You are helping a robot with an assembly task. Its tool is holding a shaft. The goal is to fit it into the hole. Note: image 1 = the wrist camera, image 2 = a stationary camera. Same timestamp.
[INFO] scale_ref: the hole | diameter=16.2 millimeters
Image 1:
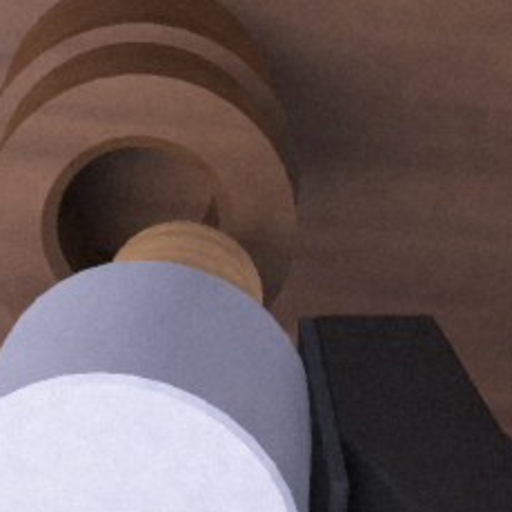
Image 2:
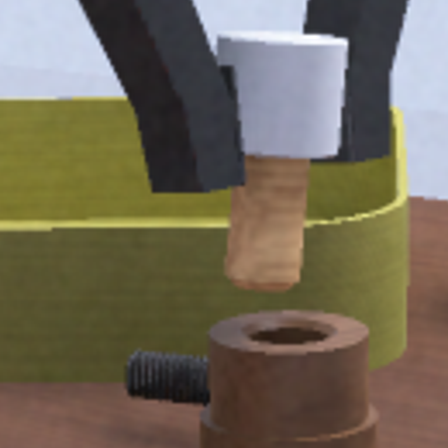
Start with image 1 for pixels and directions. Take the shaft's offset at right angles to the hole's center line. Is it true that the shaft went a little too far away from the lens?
Yes

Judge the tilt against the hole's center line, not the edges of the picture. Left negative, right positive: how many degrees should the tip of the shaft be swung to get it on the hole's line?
-7.4°

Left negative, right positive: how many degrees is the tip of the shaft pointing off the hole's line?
7.4°

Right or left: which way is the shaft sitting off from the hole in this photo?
right

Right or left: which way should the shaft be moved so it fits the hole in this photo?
left
